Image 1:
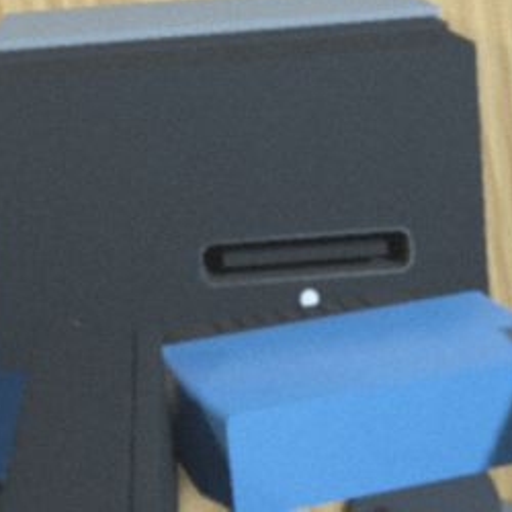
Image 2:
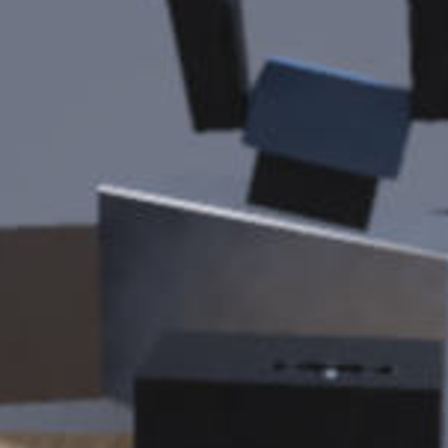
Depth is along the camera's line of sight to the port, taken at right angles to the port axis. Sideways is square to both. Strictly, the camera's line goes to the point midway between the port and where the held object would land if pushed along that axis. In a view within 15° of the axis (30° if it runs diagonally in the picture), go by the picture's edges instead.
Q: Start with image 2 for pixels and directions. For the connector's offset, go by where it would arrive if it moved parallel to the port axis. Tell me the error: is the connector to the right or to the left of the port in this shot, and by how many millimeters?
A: To the left, 5.8 millimeters

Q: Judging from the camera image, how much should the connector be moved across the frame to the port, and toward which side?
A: 5.8 mm toward the right

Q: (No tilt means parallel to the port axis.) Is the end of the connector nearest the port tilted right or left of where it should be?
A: left

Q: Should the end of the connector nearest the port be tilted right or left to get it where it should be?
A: right

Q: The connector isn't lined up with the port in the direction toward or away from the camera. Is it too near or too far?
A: Too far
